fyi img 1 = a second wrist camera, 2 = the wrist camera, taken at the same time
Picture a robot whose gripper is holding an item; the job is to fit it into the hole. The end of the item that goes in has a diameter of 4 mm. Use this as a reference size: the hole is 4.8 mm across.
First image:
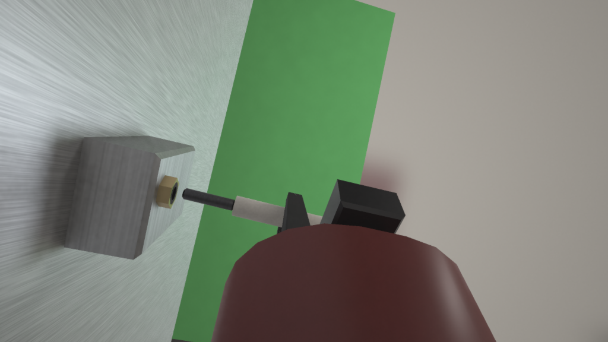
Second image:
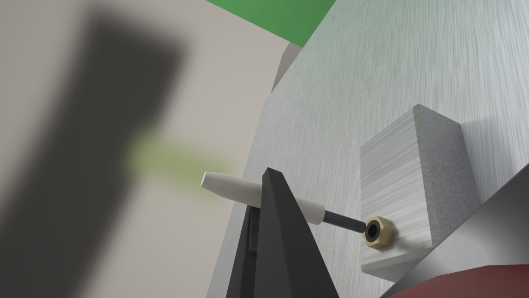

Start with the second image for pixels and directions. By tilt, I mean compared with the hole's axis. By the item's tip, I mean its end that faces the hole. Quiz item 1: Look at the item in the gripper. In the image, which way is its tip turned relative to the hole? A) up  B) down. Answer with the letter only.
A
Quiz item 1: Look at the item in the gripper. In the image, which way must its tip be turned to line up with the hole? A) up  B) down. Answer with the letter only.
B
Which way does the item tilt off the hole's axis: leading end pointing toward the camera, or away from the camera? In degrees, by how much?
Away, 2.4°
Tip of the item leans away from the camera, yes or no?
Yes
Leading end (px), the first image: (183, 193)
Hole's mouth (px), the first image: (173, 193)
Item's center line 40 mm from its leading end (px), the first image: (295, 220)
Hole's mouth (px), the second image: (372, 230)
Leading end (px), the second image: (363, 228)
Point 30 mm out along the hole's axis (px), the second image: (295, 203)
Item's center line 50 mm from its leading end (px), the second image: (227, 186)
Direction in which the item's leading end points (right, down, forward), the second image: [0.91, 0.32, 0.26]
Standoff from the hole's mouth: 3.1 mm
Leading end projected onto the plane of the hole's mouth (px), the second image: (371, 230)
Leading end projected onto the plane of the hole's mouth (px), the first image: (174, 191)
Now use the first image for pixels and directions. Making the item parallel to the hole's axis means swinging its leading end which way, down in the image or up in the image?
Down
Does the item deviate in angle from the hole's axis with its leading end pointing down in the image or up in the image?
Up
